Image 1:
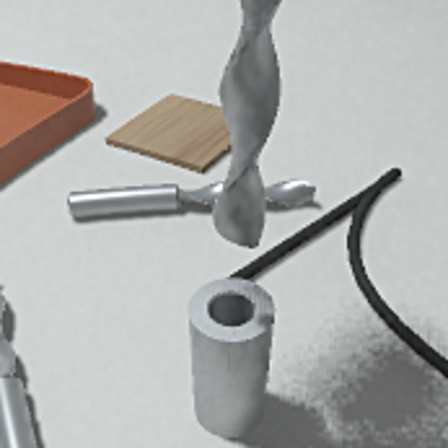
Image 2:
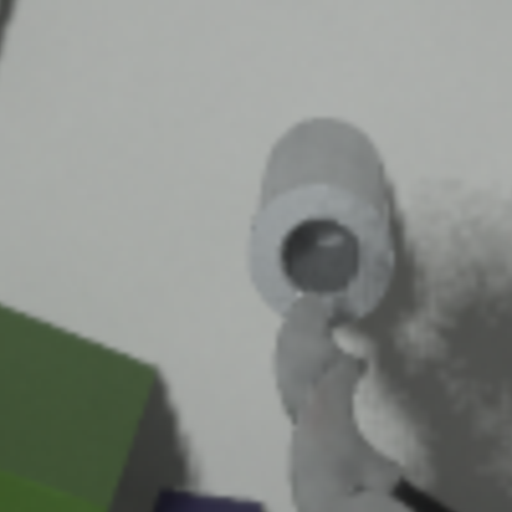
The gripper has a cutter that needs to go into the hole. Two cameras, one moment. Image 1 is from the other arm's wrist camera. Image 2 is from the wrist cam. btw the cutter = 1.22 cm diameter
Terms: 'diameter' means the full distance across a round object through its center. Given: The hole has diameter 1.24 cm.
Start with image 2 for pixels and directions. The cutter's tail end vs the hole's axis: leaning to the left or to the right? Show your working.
Leading end at (312, 331)
50 mm back along its center line: (349, 493)
If it were straight, that would be at (300, 505)
The difference has a component of 48.3 px to the right
At about 9.48 px/mm, that's 48.3 / 9.48 = 5.1 mm
Its tail end leans asin(5.1 / 50) = 6° that way, so its leading end points to the left
Final answer: Right
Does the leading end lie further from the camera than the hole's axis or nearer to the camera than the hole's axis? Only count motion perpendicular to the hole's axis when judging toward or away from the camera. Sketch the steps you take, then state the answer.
Image 2: leading end at (312, 331), hole at (320, 259)
Image 1: leading end at (236, 236), hole at (231, 308)
Let g be the gap along the axis, d the offset away from image 2's camera, and s the offset to the right in image 2
s ≈ -0.6 mm
In image 2 it looks 10.0 mm out along the axis: 0.31 g + 0.95 d = 10.0
In image 1 it looks 17.0 mm out along the axis: 0.68 g - 0.53 d + 0.5 s = 17.0
Solving: g = 26.8 mm, d = 1.8 mm
Final answer: Further
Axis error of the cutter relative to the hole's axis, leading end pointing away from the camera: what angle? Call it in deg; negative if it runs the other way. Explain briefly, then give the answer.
Leading end at (312, 331)
50 mm back along its center line: (349, 493)
If it were straight, that would be at (300, 505)
The difference has a component of 13.7 px nearer to the camera
At about 8.25 px/mm, that's 13.7 / 8.25 = 1.7 mm
Its tail end leans asin(1.7 / 50) = 2° that way, so its leading end points further from the camera
Final answer: 2
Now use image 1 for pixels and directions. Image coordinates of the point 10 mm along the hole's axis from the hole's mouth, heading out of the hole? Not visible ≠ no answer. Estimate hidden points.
(232, 282)
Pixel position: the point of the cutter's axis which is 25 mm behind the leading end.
(245, 142)
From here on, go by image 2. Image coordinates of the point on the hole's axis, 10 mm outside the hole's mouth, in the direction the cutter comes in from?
(319, 279)
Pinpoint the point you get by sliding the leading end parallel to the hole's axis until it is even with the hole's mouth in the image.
(316, 270)
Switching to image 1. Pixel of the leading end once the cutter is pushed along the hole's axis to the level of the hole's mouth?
(234, 313)
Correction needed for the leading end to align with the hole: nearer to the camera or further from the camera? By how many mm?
1.7 mm further
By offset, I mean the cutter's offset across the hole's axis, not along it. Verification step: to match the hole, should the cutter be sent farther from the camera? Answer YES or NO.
YES
